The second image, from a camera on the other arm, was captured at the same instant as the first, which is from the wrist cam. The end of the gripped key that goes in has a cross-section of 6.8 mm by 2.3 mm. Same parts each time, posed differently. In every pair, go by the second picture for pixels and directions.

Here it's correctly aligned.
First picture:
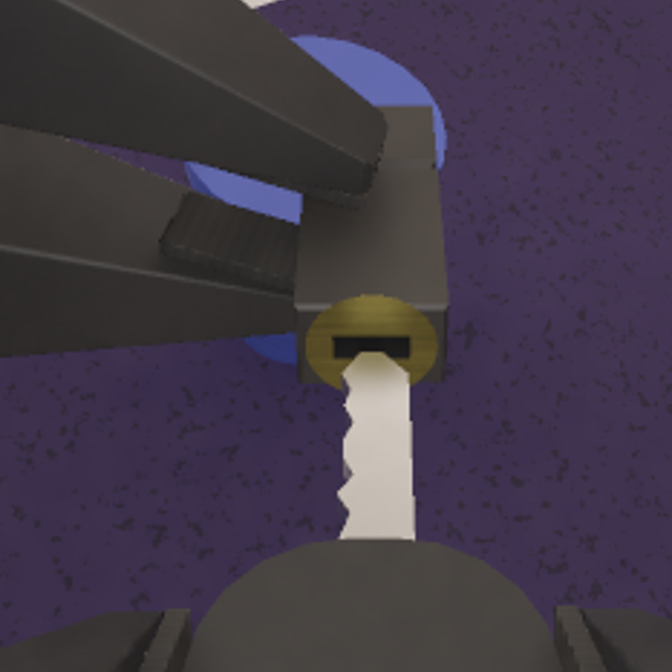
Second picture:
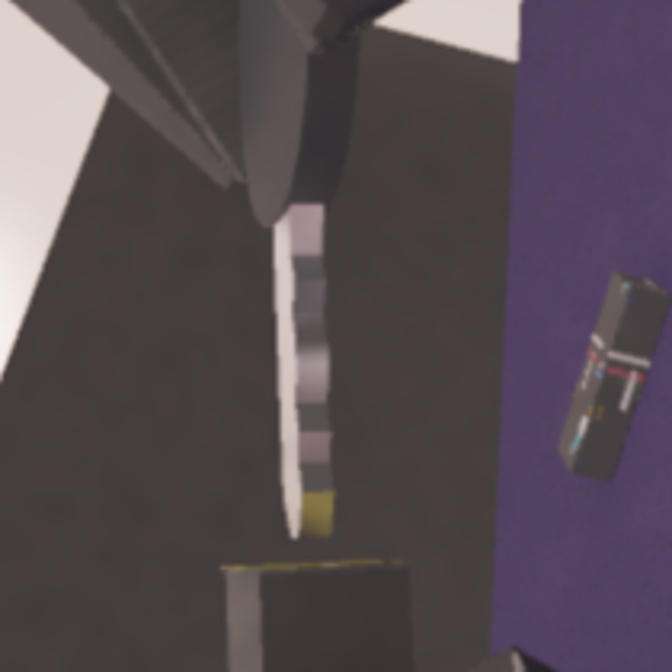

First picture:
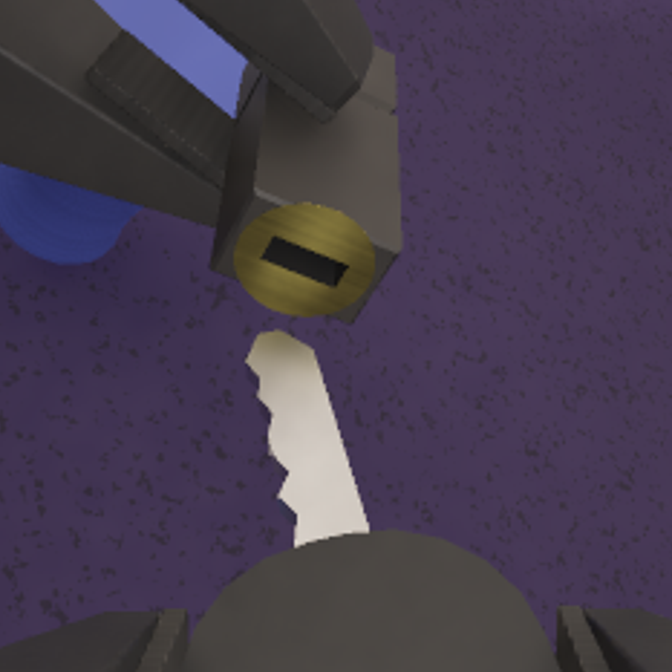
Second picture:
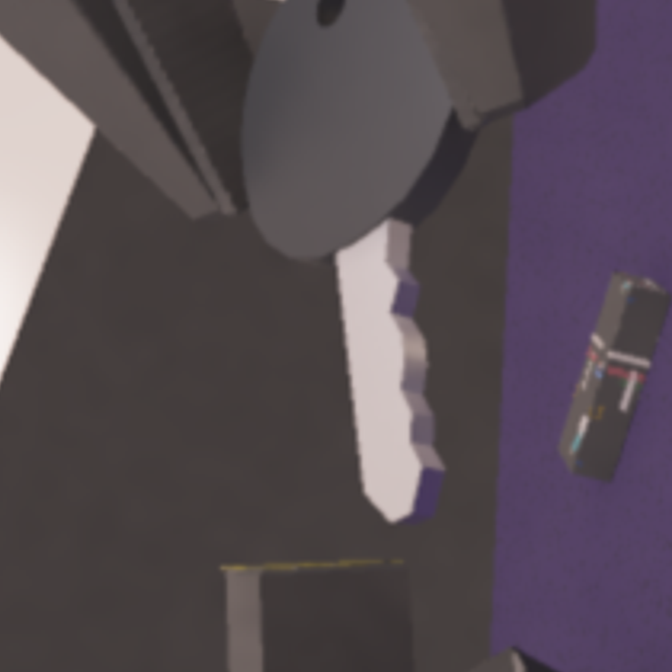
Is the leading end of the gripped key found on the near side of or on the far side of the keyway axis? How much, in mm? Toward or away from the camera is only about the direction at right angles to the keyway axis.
1.9 mm to the far side

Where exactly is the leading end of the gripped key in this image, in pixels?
(412, 519)

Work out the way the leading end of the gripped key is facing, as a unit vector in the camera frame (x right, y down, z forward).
[0.11, 0.93, -0.34]
